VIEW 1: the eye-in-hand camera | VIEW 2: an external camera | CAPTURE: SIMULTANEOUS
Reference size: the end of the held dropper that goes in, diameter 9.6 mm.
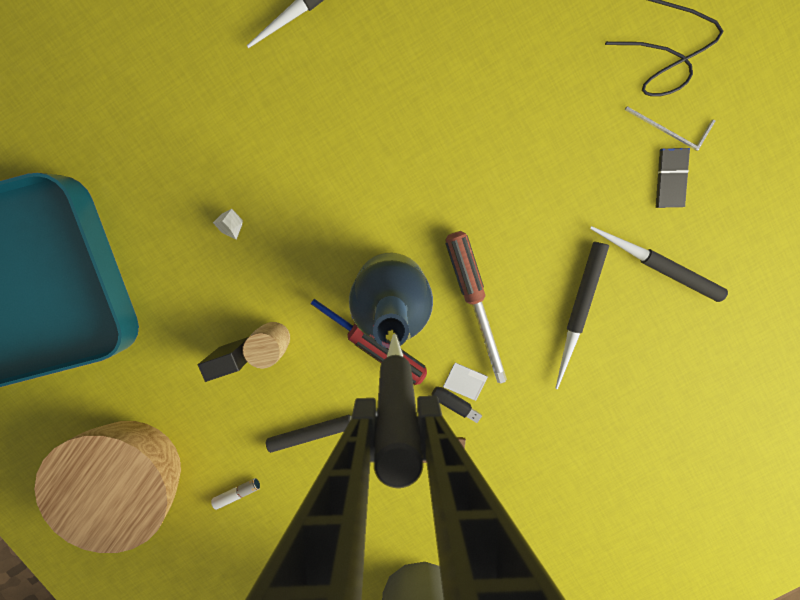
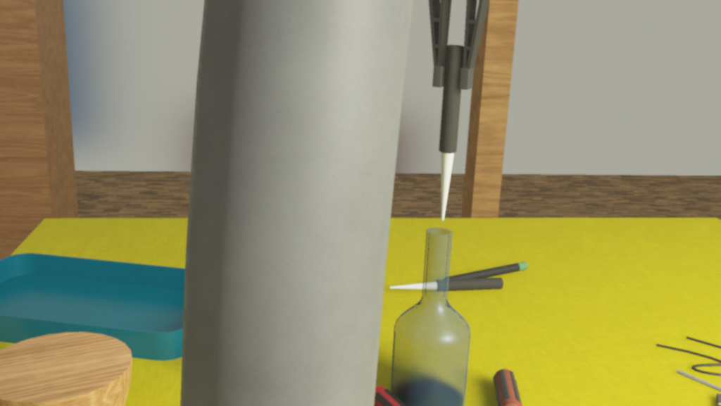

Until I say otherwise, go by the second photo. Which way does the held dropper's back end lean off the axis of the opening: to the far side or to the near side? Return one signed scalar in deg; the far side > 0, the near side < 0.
0
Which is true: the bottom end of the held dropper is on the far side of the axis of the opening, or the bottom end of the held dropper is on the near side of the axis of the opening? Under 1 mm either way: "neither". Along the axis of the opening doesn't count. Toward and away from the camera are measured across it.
neither
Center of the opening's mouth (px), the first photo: (391, 331)
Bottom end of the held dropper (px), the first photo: (394, 335)
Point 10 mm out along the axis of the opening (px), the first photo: (391, 336)
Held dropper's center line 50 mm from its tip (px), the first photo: (395, 366)
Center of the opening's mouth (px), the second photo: (439, 231)
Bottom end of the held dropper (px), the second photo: (442, 219)
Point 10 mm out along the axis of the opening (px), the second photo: (440, 218)
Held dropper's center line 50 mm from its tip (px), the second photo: (447, 155)
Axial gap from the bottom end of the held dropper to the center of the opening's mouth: 9.6 mm
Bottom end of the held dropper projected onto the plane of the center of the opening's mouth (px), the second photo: (441, 231)
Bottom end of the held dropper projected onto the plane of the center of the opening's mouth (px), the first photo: (394, 331)
